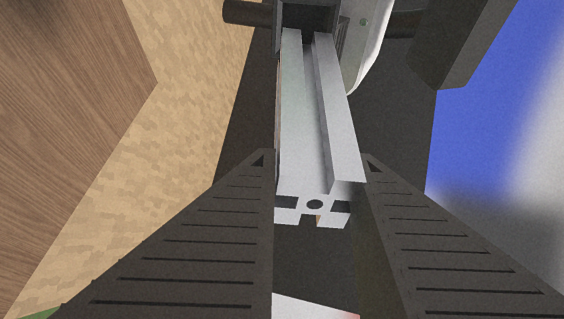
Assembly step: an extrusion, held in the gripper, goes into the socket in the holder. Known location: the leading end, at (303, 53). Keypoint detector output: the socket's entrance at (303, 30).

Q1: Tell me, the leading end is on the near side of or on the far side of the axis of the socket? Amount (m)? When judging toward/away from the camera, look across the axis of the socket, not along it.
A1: Far side, 0.0038 m
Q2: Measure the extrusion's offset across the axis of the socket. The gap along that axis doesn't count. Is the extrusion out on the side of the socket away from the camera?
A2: Yes
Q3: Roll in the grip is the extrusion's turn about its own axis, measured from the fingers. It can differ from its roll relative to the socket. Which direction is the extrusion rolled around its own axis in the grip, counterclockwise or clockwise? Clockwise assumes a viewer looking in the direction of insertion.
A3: Clockwise
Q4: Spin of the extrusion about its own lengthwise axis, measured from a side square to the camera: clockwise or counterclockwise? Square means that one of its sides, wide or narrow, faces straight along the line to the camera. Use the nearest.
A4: Clockwise
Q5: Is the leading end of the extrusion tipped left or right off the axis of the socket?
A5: Left
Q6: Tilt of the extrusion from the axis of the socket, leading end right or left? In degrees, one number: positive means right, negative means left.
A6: -2.1
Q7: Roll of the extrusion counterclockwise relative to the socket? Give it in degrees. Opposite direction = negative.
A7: -3.6
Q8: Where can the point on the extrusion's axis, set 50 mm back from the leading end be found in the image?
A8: (309, 132)
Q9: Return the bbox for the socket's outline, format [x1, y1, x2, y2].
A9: [279, 4, 331, 54]
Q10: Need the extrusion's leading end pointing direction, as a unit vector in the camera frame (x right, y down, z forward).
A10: [0.01, -0.72, 0.69]
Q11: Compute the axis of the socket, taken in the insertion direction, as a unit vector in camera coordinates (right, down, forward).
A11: [0.05, -0.72, 0.69]
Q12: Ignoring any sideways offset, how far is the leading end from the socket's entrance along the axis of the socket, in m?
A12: 0.0142 m
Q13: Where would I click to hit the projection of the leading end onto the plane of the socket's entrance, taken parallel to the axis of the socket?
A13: (303, 38)
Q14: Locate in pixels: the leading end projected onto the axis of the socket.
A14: (304, 45)
